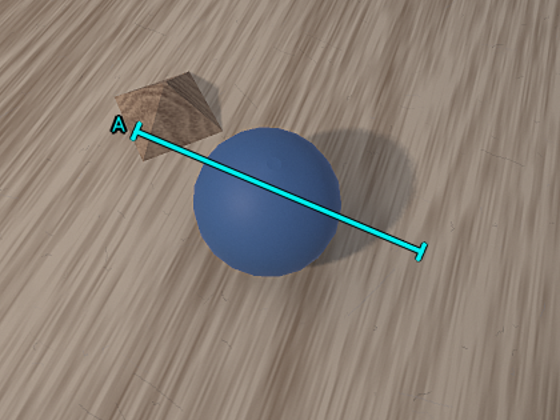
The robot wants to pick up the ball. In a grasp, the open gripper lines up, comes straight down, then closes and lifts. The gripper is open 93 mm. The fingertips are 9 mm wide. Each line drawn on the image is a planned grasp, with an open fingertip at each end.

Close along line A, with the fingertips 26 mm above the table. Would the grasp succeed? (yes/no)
yes
